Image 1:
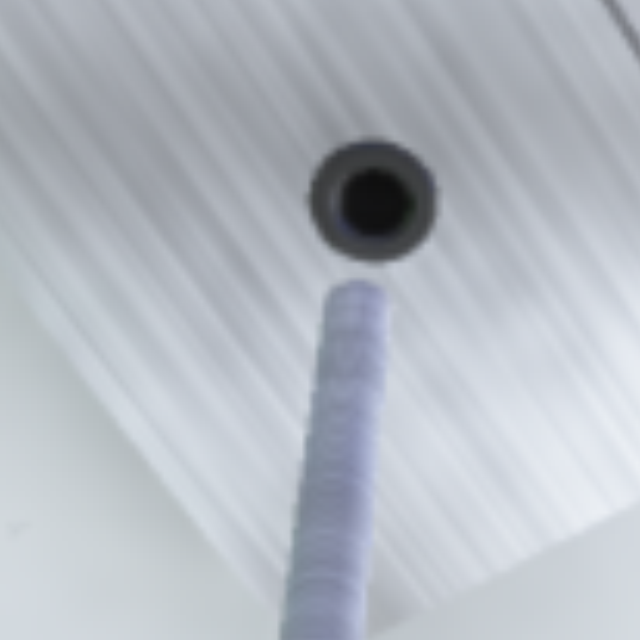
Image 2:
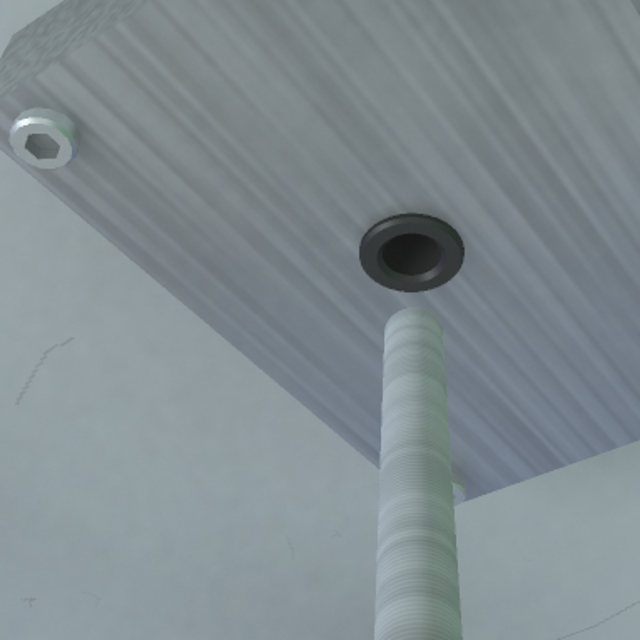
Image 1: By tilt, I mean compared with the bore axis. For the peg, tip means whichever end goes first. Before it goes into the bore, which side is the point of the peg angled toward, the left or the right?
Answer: It's angled toward the left.
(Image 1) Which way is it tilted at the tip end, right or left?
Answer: left
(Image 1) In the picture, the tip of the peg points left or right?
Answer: left
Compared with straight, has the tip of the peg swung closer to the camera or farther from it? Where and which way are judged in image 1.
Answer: closer
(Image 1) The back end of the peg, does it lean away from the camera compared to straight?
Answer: Yes
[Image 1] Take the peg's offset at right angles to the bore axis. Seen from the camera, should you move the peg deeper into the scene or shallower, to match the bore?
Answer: Shallower
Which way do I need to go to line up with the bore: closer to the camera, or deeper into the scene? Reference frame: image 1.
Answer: Closer to the camera.
